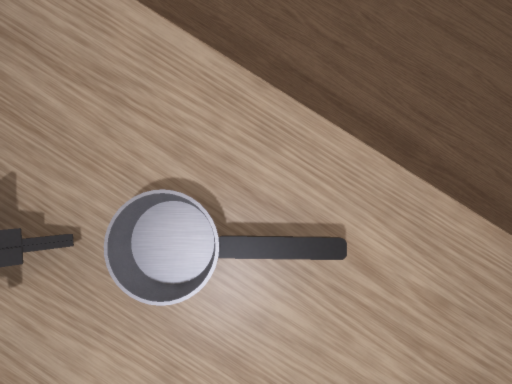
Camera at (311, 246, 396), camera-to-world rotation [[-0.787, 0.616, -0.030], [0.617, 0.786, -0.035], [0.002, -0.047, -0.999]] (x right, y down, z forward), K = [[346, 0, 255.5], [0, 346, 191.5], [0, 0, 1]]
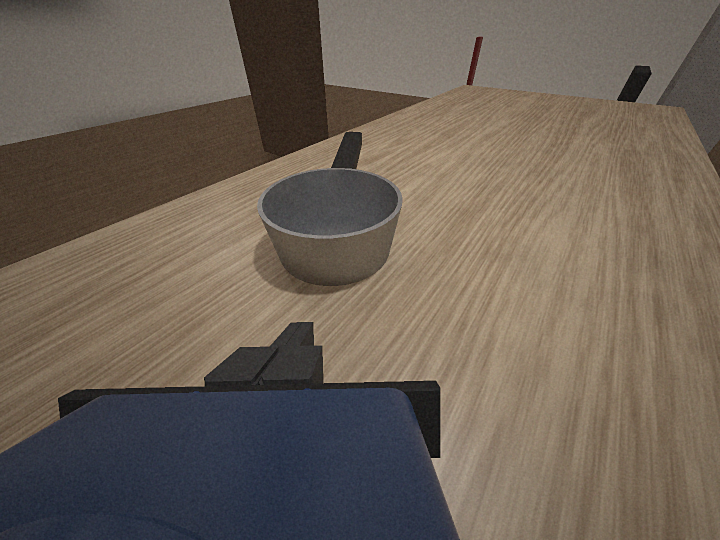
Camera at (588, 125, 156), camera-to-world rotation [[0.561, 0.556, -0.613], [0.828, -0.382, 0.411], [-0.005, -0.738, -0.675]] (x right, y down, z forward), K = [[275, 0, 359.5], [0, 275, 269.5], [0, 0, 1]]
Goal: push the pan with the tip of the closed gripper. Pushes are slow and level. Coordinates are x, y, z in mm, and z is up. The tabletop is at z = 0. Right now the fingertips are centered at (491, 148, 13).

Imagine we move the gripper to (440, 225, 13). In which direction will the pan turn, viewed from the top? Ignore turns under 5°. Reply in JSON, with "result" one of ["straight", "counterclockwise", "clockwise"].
{"result": "counterclockwise"}

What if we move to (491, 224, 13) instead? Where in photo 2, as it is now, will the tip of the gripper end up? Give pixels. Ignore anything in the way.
(399, 289)

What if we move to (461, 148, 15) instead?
(282, 306)

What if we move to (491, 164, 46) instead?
(320, 292)
